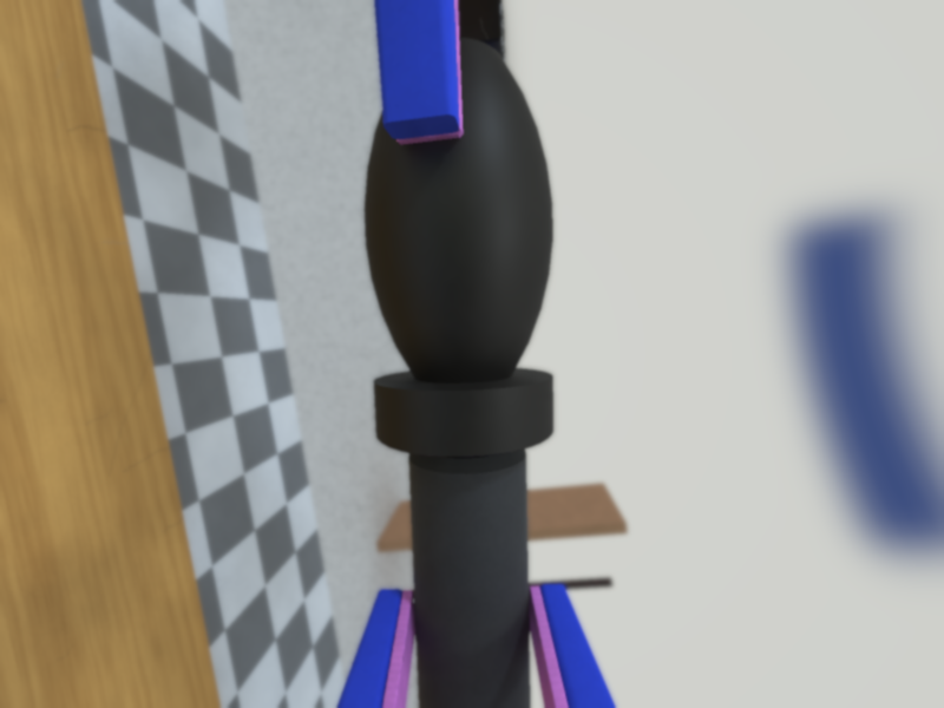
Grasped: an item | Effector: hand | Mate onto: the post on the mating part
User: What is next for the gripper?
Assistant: It's lined up and straight, so slide it straight on.

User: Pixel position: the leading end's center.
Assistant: (464, 429)

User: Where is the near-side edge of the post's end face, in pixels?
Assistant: (467, 458)

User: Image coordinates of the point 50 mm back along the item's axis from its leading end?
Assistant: (457, 163)

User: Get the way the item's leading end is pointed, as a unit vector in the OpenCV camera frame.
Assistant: [0.03, 1.00, 0.08]

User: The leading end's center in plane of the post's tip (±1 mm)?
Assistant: no

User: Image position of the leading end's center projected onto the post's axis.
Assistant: (466, 429)

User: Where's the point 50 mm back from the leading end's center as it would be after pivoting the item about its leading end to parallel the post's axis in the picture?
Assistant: (457, 163)

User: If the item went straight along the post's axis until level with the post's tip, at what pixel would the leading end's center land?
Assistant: (465, 442)

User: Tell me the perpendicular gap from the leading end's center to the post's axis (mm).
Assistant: 0 mm
